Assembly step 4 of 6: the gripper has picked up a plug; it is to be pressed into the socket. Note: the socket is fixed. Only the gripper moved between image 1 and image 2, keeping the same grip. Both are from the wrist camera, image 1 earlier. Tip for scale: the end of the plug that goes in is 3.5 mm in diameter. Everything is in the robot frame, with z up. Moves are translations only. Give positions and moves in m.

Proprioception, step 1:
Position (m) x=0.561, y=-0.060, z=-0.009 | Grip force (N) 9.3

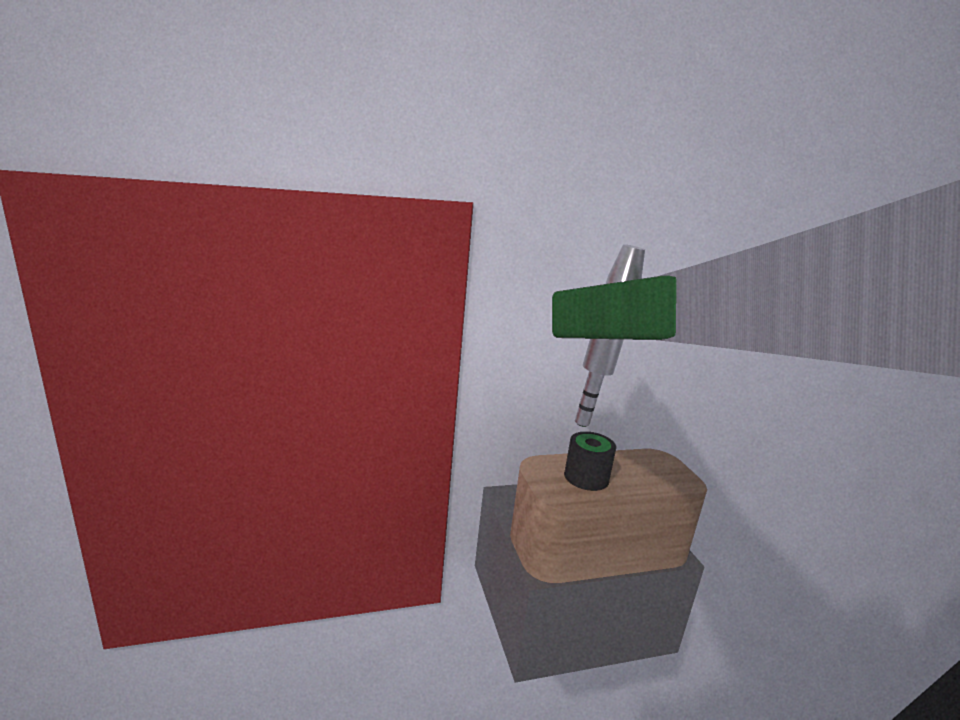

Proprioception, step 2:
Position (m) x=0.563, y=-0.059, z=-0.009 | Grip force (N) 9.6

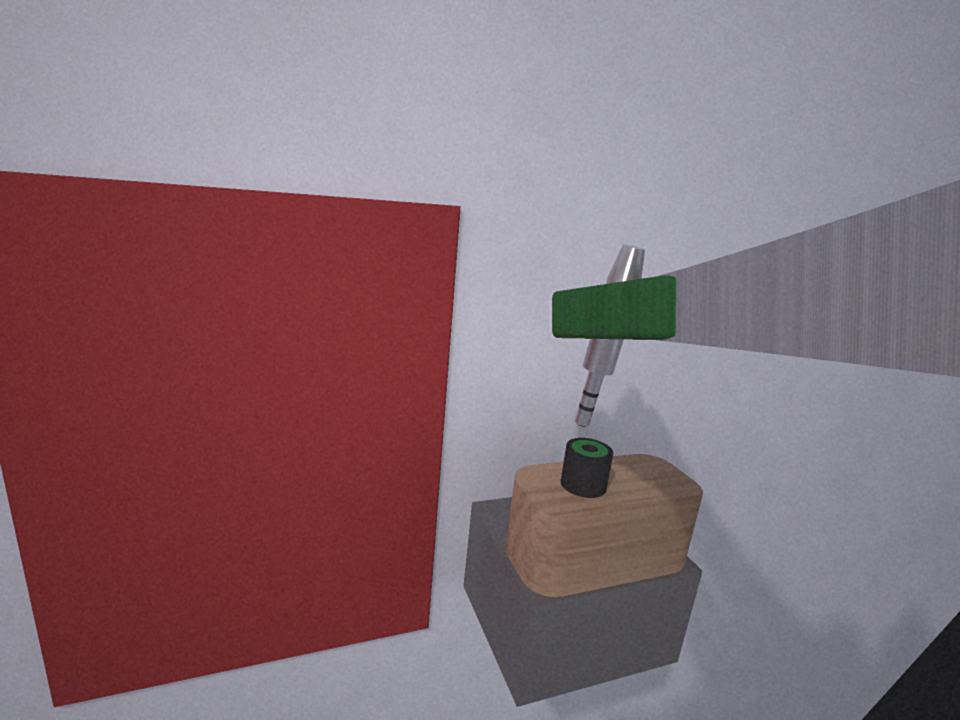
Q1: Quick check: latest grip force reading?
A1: 9.6 N
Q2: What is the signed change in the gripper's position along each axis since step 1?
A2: x=0.002, y=0.001, z=0.000
